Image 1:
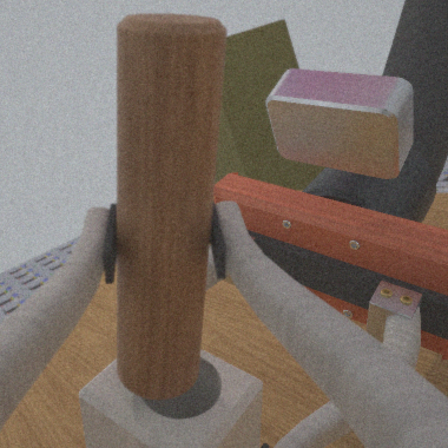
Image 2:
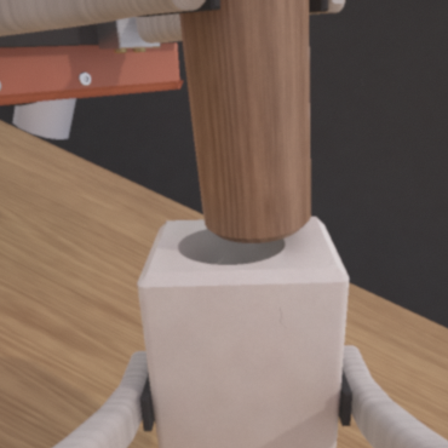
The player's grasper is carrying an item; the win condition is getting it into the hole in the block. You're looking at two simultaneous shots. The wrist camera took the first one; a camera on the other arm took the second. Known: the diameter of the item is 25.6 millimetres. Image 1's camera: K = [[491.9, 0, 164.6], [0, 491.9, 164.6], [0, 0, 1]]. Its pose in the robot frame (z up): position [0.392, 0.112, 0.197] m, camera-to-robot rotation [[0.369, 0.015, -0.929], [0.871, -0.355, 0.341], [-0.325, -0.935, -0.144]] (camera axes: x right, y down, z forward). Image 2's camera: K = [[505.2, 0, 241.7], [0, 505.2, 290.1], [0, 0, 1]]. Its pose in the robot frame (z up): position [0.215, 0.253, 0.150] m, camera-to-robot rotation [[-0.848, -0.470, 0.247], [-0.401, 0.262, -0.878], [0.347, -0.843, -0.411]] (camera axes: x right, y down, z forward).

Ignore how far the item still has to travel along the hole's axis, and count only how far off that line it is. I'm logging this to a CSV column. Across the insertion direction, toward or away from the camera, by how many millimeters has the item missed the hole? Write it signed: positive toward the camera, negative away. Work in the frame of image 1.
-1.9

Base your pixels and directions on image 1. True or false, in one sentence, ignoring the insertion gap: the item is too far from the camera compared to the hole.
True, it is too far from the camera.

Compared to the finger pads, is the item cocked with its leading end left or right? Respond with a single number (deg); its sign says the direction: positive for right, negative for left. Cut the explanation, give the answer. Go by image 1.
-4.2

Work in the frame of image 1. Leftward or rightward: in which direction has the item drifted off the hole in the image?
Leftward

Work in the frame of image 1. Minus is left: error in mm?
-6.9 mm

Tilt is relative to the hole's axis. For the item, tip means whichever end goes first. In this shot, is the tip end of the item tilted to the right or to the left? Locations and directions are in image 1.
It's tilted to the left.

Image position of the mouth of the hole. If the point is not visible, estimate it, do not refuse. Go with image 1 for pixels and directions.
(180, 383)

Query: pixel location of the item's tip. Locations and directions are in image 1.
(157, 371)

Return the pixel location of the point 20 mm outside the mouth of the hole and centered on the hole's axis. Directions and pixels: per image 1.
(178, 332)

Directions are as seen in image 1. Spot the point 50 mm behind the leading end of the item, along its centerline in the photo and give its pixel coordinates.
(163, 231)

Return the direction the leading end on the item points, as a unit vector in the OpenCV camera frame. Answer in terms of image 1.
[-0.04, 0.92, 0.38]

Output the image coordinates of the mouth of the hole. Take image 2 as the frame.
(231, 243)

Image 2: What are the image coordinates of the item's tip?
(257, 224)

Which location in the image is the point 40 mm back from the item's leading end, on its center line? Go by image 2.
(245, 42)

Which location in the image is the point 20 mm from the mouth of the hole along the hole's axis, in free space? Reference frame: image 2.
(228, 159)

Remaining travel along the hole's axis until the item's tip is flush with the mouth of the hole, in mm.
3.5 mm

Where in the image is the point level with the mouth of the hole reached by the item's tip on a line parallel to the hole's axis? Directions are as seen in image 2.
(257, 238)

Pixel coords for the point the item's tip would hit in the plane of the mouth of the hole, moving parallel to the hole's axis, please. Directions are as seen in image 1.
(158, 379)
